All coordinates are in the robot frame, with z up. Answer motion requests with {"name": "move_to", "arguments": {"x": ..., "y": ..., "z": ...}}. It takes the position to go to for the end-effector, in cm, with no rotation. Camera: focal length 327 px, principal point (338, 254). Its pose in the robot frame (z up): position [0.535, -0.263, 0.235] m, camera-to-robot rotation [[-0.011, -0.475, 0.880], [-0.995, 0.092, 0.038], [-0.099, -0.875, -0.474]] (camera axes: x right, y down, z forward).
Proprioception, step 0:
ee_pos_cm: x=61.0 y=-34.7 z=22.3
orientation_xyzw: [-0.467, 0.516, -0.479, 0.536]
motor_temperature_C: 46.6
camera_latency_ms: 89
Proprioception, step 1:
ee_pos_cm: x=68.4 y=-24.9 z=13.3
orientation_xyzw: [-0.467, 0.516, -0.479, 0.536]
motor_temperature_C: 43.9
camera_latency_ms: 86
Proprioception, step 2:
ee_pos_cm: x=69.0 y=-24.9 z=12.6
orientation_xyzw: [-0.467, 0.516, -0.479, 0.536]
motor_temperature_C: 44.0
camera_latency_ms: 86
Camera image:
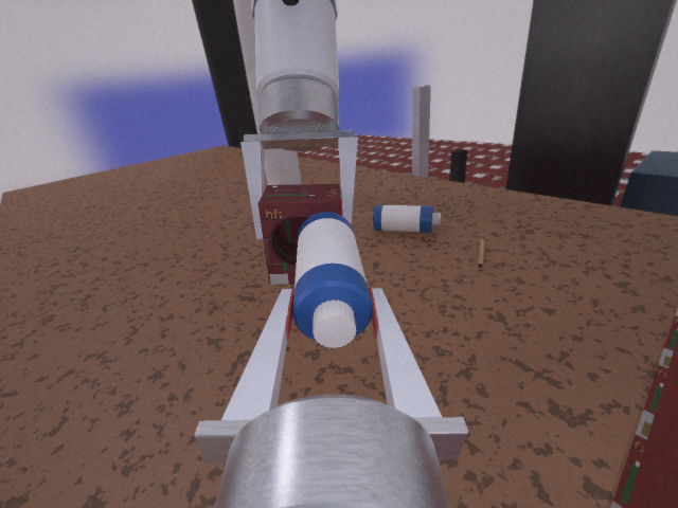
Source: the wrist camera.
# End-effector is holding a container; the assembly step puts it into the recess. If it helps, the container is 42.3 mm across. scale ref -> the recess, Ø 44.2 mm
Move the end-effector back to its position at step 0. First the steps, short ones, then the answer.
Now at x=69.0 y=-24.9 z=12.6
Move by x=-8.0 y=-9.8 z=9.7
x: 69.0 - 8.0 = 61.0
y: -24.9 - 9.8 = -34.7
z: 12.6 + 9.7 = 22.3
So: {"name": "move_to", "arguments": {"x": 61.0, "y": -34.7, "z": 22.3}}
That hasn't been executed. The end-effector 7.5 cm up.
{"name": "move_to", "arguments": {"x": 69.0, "y": -24.9, "z": 20.1}}
